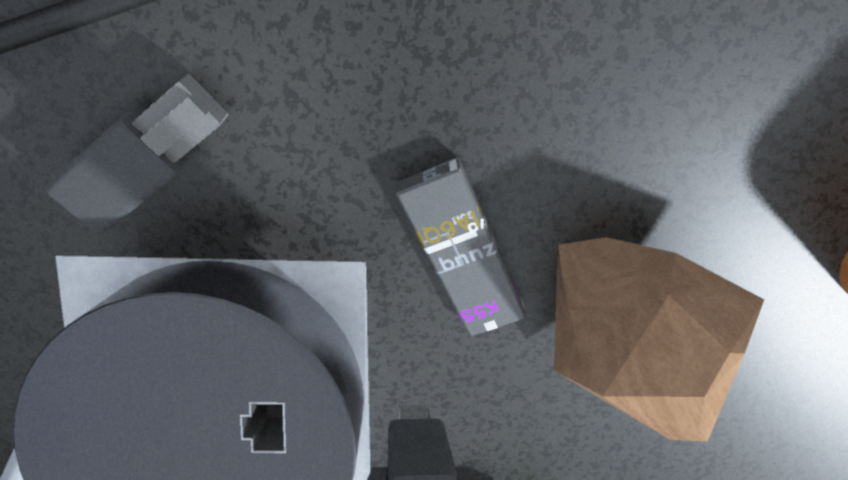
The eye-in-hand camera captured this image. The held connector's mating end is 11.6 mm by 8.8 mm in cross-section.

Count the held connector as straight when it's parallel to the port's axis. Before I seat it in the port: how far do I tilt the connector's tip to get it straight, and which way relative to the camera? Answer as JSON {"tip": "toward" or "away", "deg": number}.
{"tip": "toward", "deg": 11}
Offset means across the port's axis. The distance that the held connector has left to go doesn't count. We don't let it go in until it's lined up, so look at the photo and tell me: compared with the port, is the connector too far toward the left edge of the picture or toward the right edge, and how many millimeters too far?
Toward the right edge, 33.3 mm
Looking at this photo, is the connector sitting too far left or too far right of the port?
It's sitting too far right.
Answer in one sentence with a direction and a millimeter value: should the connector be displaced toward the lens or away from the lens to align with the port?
It should be displaced 7.2 mm away from the lens.
